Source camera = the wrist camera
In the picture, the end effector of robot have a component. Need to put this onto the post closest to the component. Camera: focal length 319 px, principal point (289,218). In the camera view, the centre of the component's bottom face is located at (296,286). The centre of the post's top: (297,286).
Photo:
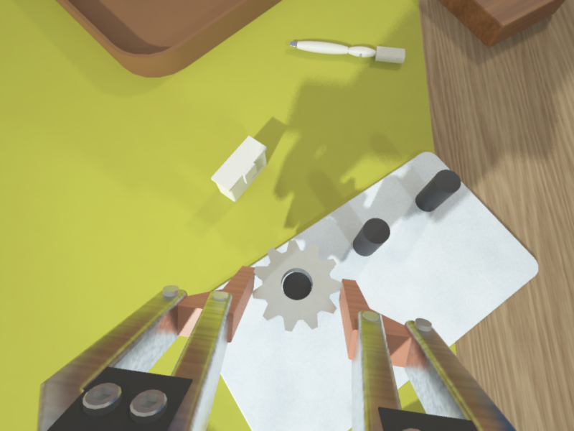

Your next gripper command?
It's lined up and straight, so slide it straight on.
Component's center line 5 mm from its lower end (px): (296,284)
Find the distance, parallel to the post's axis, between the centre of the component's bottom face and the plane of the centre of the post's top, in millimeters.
Can't tell exactly when looking along the axis: about 0 to 10 mm. A look from the side would settle it.
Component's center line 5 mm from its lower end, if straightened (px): (296,284)
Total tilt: 0°
